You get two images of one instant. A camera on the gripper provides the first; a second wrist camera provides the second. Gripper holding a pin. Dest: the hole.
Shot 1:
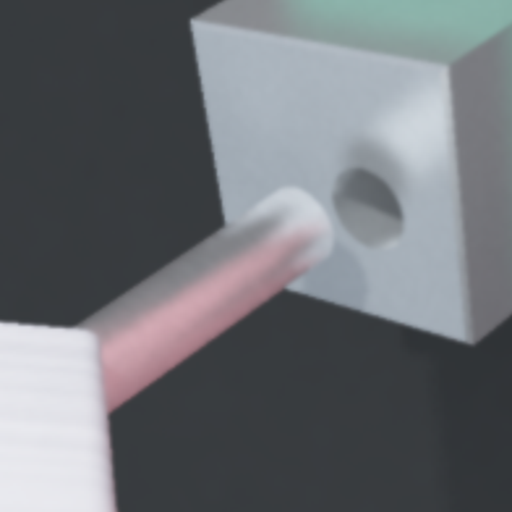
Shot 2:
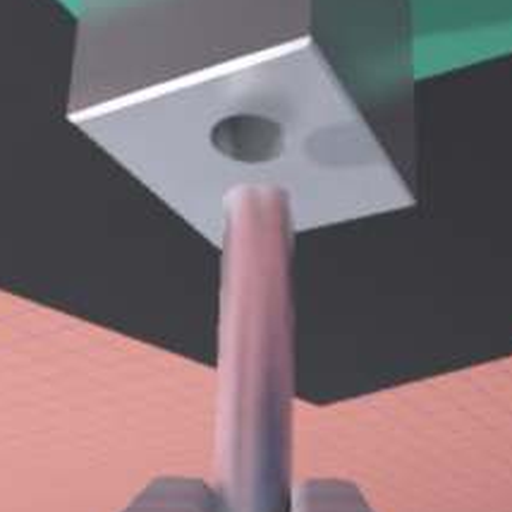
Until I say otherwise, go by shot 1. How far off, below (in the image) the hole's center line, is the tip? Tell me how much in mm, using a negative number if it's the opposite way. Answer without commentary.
-2.4
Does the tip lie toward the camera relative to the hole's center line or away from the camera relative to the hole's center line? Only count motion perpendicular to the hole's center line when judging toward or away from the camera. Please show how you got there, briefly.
Shot 1: tip at (301, 224), hole at (367, 209)
Shot 2: tip at (259, 202), hole at (249, 139)
Let g be the gap along the axis, d the offset away from shot 1's camera, and s the offset downward in shot 1
s ≈ -2.4 mm
In shot 1 it looks 5.9 mm out along the axis: 0.75 g + 0.67 d + 0.01 s = 5.9
In shot 2 it looks 1.4 mm across the axis (right is positive): 0.93 d + 0.37 s = 1.4
Solving: g = 5.7 mm, d = 2.5 mm
Answer: away
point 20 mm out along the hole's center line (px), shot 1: (230, 306)
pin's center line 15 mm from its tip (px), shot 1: (194, 298)
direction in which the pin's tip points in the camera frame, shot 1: [0.70, -0.51, 0.50]
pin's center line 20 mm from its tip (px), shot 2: (255, 372)
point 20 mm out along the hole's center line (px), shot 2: (241, 307)
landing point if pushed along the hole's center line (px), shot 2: (261, 157)
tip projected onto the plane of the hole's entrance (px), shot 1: (339, 198)
